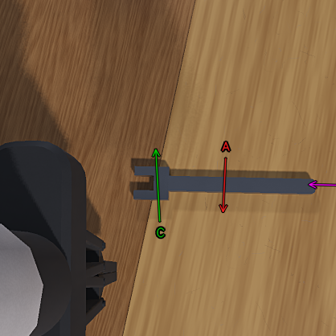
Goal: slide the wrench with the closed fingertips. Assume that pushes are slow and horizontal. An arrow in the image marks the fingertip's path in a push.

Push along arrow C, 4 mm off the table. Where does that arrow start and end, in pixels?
From (159, 221) to (155, 149)

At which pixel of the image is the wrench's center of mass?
(216, 184)

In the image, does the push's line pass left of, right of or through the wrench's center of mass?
Left of it

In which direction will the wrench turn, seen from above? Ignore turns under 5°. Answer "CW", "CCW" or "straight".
CW
